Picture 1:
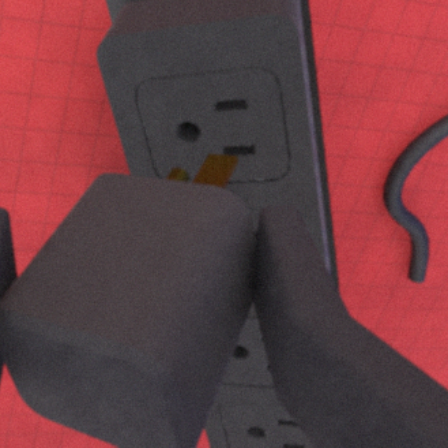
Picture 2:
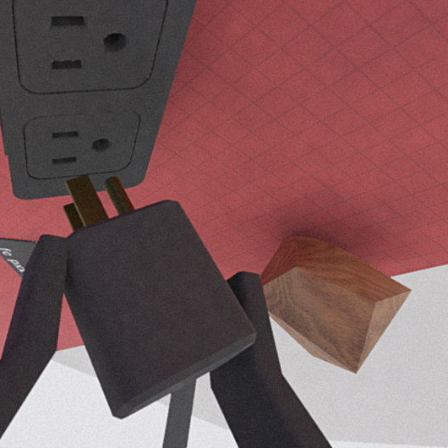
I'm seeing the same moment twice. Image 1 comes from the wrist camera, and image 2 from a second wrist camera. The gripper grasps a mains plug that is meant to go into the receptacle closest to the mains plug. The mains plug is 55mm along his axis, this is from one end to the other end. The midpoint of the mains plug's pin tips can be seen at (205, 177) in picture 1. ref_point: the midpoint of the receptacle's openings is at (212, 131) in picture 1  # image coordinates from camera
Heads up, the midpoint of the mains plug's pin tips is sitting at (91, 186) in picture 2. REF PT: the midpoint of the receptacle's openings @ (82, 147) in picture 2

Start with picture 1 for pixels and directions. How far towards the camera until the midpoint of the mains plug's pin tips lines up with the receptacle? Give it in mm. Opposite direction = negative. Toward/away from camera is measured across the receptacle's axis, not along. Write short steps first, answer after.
Picture 1: tip at (205, 177), receptacle at (212, 131)
Picture 2: tip at (91, 186), receptacle at (82, 147)
Let g be the gap along the axis, d the offset away from picture 1's camera, and s the offset to the right in picture 1
s ≈ 0.6 mm
In picture 1 it looks 10.3 mm out along the axis: 0.56 g + 0.83 d = 10.3
In picture 2 it looks 11.3 mm out along the axis: 0.8 g - 0.52 d - 0.29 s = 11.3
Solving: g = 15.6 mm, d = 1.9 mm
Final answer: 1.9
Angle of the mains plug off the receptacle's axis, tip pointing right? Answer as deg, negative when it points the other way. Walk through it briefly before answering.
Tip at (205, 177)
50 mm back along its center line: (98, 365)
If it were straight, that would be at (163, 375)
The difference has a component of 67.1 px left
At about 6.4 px/mm, that's 67.1 / 6.4 = 10.5 mm
Its back end leans asin(10.5 / 50) = 12° that way, so its tip points right
Final answer: 12
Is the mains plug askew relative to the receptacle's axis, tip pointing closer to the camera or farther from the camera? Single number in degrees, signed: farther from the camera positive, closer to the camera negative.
-5
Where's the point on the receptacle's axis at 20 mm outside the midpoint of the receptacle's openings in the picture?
(201, 182)
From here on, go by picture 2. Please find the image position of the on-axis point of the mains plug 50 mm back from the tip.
(175, 358)
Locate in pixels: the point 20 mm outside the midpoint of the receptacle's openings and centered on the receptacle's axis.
(93, 203)
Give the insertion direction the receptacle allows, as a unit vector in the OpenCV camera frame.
[-0.23, -0.81, 0.54]
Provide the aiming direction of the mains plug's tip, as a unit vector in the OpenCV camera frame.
[-0.44, -0.76, 0.47]
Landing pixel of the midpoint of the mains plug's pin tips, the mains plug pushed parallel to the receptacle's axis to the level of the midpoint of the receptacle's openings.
(82, 143)
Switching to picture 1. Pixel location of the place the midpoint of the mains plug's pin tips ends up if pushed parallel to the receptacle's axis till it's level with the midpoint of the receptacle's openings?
(213, 138)
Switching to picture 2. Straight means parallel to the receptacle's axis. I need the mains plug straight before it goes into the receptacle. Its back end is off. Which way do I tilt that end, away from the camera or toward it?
Toward the camera.
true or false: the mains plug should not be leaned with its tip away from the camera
false
